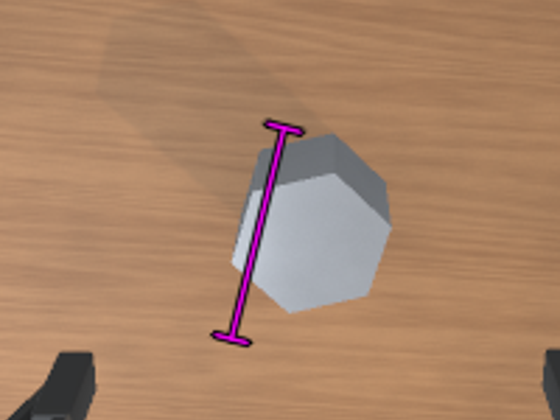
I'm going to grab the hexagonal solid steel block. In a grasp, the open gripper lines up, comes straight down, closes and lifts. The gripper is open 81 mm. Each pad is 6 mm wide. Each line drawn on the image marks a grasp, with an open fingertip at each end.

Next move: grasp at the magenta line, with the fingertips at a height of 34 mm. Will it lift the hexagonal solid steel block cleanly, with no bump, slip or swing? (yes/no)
no
